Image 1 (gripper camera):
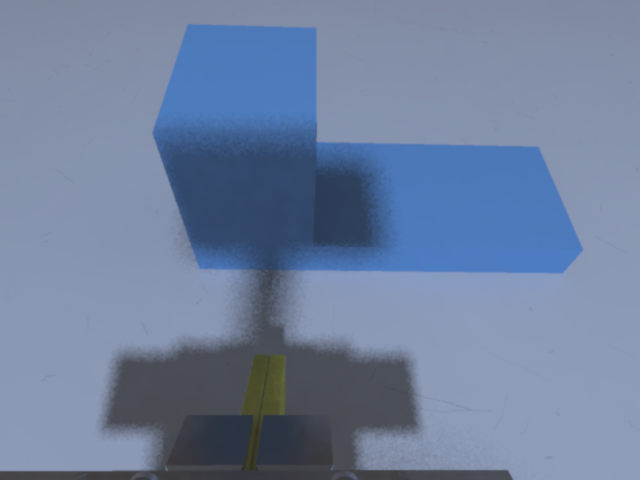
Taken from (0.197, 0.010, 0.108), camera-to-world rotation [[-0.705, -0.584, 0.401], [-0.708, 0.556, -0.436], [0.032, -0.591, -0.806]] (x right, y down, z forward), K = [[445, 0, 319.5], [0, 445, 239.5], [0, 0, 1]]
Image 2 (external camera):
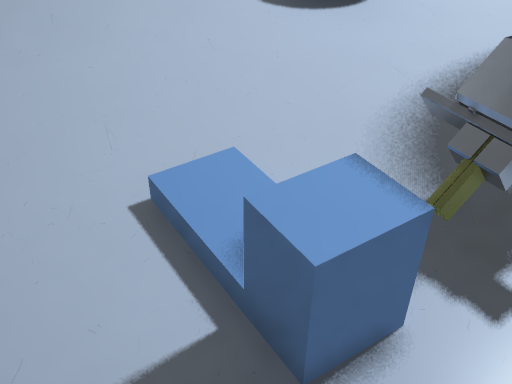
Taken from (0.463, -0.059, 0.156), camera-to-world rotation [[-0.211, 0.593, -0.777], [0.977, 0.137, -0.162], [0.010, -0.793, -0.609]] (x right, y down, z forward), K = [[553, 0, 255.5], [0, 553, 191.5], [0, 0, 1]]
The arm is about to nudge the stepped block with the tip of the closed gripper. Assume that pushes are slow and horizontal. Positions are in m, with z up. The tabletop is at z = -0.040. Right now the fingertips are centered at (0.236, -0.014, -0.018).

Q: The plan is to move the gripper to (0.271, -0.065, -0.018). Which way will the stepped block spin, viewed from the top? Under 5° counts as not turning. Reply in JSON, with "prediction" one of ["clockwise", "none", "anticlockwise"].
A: {"prediction": "none"}

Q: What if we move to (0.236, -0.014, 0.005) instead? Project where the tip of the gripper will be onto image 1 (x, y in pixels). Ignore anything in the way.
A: (264, 343)

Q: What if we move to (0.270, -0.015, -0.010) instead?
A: (195, 284)

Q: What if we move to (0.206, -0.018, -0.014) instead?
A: (359, 442)

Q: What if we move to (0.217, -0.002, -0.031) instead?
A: (285, 468)

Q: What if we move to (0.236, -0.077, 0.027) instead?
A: (439, 153)
